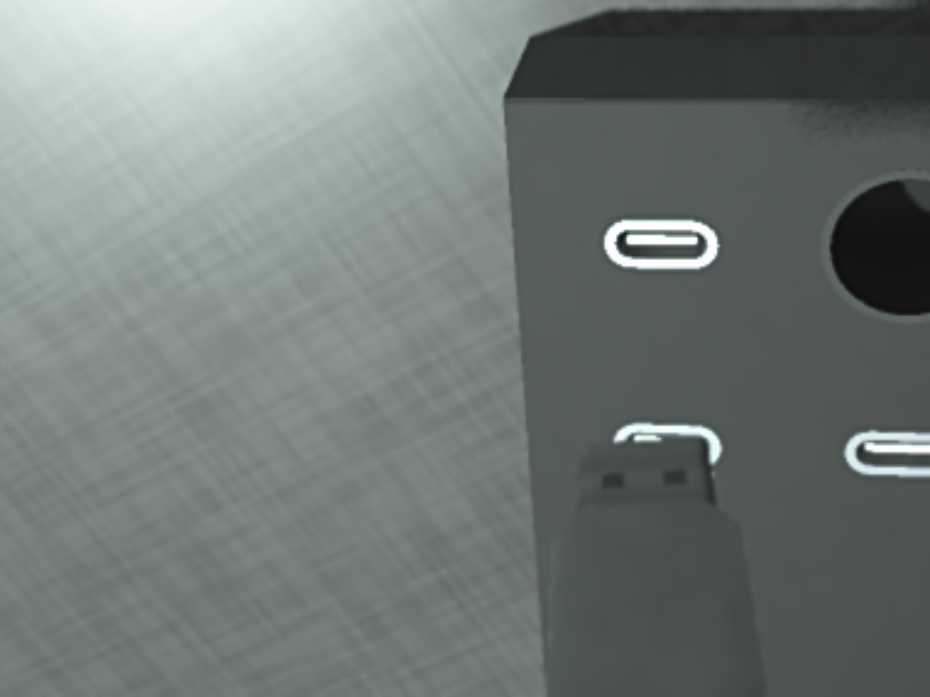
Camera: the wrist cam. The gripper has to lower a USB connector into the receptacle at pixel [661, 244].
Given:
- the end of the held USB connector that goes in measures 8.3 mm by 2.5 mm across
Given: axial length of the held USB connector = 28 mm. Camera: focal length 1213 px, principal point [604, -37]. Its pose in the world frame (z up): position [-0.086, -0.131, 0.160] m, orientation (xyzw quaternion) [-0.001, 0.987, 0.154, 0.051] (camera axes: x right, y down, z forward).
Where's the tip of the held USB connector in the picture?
[642, 451]

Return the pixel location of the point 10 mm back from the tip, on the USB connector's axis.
[650, 593]

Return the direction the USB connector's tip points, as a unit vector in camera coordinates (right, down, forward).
[-0.02, -0.40, 0.92]

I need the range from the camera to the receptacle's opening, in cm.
12.0 cm

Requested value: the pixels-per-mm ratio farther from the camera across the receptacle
9.1

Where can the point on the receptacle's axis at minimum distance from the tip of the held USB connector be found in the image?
[625, 580]

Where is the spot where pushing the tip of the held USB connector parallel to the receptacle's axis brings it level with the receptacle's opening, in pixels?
[673, 150]

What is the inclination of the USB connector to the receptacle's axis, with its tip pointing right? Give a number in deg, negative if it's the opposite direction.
-7

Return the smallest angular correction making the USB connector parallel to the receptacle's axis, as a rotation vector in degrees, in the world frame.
[6, 7, 0]

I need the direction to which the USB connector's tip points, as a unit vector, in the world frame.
[0.12, -0.10, -0.99]

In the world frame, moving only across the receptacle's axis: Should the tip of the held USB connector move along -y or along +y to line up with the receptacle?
+y

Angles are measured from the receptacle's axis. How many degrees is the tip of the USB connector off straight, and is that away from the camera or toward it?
5°, toward the camera

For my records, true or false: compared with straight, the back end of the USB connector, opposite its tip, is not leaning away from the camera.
False

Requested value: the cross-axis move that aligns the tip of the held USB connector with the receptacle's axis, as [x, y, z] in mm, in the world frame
[1.1, 10.1, 0.0]

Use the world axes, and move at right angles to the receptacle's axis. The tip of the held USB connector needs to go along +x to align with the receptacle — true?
Yes

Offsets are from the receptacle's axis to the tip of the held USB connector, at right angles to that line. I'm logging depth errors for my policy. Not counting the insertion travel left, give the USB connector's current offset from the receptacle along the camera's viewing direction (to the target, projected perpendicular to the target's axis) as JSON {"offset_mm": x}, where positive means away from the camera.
{"offset_mm": -10}

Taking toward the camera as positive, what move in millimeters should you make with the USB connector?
-10 mm
